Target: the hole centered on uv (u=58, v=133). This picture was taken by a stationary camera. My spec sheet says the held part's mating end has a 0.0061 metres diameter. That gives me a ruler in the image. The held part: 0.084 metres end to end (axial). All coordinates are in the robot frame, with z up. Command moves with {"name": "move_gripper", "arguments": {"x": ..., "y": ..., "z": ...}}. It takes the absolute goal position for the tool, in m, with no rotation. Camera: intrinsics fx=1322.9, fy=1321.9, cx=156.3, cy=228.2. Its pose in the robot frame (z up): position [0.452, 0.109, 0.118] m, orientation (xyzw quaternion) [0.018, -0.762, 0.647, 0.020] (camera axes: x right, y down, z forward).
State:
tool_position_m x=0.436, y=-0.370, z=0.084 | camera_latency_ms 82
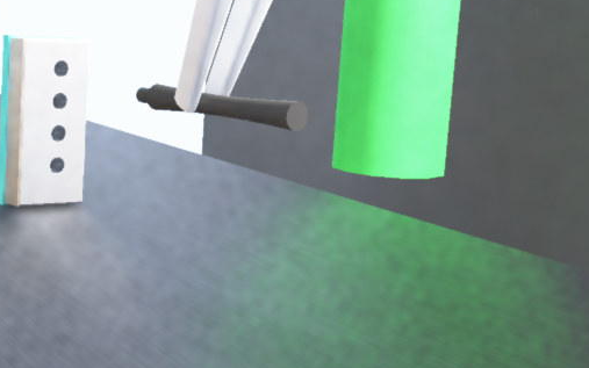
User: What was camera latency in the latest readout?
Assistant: 82 ms
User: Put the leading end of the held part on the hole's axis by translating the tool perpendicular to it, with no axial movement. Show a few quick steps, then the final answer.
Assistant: Now at x=0.436, y=-0.370, z=0.084
Move by x=0.005, y=0.004, z=-0.020
x: 0.436 + 0.005 = 0.441
y: -0.370 + 0.004 = -0.366
z: 0.084 - 0.020 = 0.064
Answer: {"name": "move_gripper", "arguments": {"x": 0.441, "y": -0.366, "z": 0.064}}
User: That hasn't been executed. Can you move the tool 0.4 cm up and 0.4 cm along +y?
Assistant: {"name": "move_gripper", "arguments": {"x": 0.436, "y": -0.366, "z": 0.088}}
